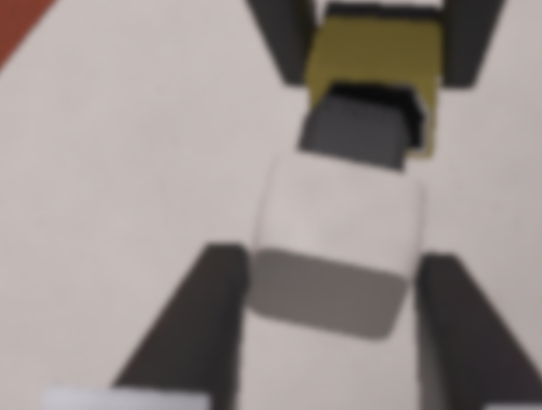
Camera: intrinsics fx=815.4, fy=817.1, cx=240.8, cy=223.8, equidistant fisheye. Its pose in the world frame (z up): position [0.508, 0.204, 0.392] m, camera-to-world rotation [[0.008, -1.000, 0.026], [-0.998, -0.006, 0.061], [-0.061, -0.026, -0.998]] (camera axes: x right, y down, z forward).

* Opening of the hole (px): (372, 116)
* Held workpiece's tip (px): (354, 132)
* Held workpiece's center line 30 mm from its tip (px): (330, 268)
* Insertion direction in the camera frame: [0.20, -0.70, 0.68]
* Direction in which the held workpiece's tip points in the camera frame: [0.21, -0.73, 0.65]
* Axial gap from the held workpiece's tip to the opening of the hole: 5 mm
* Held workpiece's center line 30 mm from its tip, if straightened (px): (333, 262)
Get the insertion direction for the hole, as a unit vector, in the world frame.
[0.72, -0.15, -0.67]
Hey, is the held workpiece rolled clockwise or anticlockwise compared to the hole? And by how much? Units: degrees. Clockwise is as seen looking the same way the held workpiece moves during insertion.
Clockwise, 10°
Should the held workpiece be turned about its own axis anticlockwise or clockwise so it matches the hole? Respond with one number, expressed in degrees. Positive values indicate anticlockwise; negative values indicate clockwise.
10
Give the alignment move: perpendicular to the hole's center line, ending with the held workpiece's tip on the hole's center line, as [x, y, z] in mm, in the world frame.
[-0.3, -2.5, 0.2]
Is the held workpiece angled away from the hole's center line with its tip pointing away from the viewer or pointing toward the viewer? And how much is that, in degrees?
Toward, 3°
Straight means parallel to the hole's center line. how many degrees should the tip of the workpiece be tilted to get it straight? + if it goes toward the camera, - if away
-3°
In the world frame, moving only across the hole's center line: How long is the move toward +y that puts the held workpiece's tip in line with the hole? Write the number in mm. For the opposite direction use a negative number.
-3
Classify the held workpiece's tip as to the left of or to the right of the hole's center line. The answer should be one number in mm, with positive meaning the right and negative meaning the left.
-3
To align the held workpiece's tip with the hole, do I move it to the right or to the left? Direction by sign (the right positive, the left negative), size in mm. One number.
3
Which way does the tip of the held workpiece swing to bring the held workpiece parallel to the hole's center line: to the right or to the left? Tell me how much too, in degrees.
Left, 1°
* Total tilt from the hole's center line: 3°
